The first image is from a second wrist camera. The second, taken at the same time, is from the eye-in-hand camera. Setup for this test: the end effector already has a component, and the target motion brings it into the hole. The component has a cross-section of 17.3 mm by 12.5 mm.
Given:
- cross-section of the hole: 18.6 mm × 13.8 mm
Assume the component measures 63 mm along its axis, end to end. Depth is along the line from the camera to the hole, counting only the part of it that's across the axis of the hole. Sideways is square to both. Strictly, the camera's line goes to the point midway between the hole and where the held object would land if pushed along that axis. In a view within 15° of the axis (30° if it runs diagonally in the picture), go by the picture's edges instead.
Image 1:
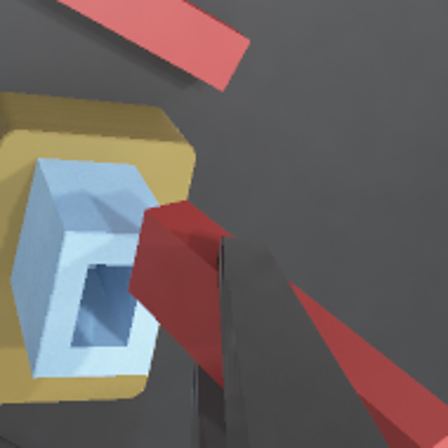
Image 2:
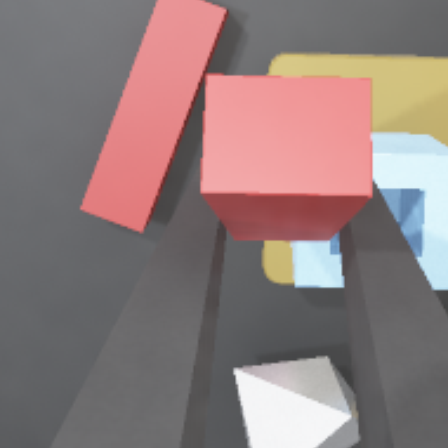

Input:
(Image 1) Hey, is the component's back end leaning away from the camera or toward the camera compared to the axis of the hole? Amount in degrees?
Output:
away, 12°
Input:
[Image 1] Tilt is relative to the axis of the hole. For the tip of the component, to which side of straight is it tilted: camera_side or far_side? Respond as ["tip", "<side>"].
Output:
["tip", "camera_side"]
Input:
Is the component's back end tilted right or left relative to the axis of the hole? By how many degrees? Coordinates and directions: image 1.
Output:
right, 16°
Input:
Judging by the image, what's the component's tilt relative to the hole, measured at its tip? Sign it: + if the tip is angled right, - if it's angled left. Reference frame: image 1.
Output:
-16°
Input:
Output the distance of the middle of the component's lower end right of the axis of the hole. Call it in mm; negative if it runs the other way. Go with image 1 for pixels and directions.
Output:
15.2
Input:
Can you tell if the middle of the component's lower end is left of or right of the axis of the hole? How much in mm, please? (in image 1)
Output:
right, 15.2 mm
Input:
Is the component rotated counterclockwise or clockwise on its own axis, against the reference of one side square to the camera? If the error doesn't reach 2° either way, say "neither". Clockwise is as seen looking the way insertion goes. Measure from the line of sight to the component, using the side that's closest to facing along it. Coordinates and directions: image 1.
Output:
counterclockwise
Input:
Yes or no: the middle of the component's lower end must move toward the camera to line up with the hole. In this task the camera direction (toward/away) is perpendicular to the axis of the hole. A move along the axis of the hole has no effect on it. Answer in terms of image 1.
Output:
no
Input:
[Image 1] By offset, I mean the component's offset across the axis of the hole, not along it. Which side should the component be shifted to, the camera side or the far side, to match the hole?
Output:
The far side, 12.7 mm.
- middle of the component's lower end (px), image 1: (157, 243)
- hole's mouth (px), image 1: (108, 305)
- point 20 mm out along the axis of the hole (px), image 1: (137, 377)
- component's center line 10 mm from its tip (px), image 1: (189, 272)
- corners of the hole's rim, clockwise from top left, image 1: (88, 264), (145, 265), (127, 346), (70, 347)
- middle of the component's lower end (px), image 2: (282, 207)
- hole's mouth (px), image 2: (377, 222)
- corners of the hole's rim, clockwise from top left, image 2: (332, 186), (425, 189), (422, 256), (330, 254)
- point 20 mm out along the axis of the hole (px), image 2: (394, 252)
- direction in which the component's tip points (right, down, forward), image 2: [-0.01, 0.27, 0.96]
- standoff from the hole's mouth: 8.0 mm
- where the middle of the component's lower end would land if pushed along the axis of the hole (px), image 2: (281, 197)
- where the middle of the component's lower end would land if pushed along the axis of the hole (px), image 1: (144, 221)
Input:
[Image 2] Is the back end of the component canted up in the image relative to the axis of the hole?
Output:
yes
